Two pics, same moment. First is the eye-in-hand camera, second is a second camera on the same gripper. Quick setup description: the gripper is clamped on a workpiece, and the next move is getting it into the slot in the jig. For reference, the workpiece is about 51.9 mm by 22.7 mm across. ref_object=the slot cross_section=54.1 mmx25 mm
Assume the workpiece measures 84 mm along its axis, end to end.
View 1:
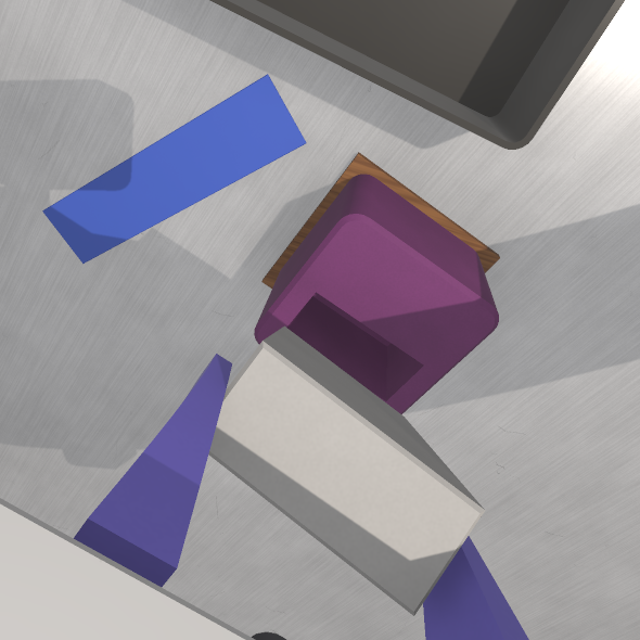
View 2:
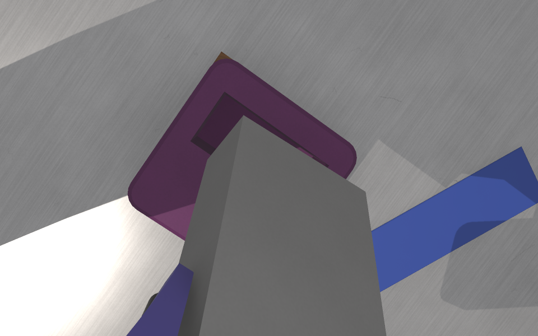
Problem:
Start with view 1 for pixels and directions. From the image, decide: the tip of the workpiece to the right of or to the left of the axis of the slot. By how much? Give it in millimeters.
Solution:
7.7 mm left
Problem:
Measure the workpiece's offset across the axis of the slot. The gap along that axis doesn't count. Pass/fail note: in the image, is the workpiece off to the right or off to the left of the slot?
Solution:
Off to the left
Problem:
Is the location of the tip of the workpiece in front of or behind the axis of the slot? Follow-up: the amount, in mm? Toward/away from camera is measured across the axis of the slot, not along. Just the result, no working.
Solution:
3.3 mm in front
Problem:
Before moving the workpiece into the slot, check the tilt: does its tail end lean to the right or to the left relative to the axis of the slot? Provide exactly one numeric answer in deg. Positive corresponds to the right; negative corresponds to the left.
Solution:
4.2
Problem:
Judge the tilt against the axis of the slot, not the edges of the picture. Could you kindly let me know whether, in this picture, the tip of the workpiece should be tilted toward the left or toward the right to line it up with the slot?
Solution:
The tip should be tilted toward the right.
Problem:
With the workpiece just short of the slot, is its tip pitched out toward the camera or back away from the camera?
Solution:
Back away from the camera
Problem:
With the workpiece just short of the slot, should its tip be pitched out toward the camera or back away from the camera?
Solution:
Out toward the camera
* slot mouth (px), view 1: (352, 349)
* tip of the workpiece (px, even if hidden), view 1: (324, 397)
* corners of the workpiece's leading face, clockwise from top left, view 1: (285, 329), (400, 416), (364, 467), (249, 378)
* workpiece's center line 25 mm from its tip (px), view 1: (326, 411)
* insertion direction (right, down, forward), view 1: [0.14, -0.42, 0.90]
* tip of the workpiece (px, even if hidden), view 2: (287, 174)
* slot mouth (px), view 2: (260, 153)
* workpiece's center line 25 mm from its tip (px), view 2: (284, 225)
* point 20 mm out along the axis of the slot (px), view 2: (263, 158)
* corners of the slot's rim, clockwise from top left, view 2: (224, 91), (329, 165), (295, 212), (190, 141)
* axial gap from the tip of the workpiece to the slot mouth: 35.1 mm
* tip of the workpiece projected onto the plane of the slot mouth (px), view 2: (277, 163)
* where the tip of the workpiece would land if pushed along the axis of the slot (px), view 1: (335, 339)
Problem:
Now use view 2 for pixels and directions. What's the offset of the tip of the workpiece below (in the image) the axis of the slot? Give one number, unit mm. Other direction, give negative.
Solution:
4.1
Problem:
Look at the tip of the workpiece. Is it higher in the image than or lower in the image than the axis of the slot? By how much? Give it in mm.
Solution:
4.1 mm lower
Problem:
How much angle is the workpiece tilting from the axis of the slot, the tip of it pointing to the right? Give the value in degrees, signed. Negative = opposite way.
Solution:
7.6
